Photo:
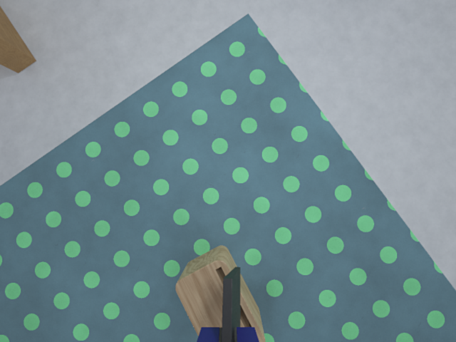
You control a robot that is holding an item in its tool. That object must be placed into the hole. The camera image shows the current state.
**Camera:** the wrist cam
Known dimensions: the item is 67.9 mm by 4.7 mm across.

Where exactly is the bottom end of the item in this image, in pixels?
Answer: (237, 311)

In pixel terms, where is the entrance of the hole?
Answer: (235, 302)

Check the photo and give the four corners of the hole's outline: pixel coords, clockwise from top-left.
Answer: (215, 269), (221, 266), (257, 336), (251, 340)

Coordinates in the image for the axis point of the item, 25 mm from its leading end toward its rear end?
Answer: (235, 321)

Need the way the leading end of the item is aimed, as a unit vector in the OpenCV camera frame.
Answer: [0.11, 0.38, 0.92]

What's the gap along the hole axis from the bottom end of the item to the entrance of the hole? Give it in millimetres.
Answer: 12.6 mm

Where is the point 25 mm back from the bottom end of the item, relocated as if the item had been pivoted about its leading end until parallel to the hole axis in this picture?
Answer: (238, 335)

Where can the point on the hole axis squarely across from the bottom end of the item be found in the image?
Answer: (236, 312)

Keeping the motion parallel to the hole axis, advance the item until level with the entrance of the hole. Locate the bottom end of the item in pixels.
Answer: (237, 302)

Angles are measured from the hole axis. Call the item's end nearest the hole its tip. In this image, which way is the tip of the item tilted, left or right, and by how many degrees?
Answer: Right, 4 degrees

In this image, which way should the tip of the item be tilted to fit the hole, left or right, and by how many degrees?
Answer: Left, 4 degrees

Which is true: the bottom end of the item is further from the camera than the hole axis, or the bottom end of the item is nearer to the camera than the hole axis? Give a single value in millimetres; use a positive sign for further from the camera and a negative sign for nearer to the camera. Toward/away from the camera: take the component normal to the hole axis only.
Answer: -0.3

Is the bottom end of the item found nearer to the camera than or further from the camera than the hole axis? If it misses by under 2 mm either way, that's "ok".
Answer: ok

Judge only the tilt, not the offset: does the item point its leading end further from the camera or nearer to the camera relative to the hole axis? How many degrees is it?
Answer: 20 degrees further

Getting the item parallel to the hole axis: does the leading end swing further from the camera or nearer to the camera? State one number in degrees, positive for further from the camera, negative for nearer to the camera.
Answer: -20

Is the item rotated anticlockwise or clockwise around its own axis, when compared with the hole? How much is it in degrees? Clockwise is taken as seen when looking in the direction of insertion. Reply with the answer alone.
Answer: 28 degrees clockwise
